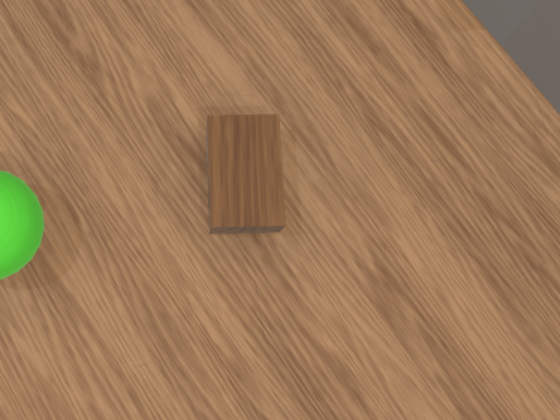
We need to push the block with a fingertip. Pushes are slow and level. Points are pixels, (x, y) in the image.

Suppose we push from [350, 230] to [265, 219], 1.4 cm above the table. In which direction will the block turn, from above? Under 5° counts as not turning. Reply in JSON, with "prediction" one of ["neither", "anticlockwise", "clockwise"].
{"prediction": "clockwise"}
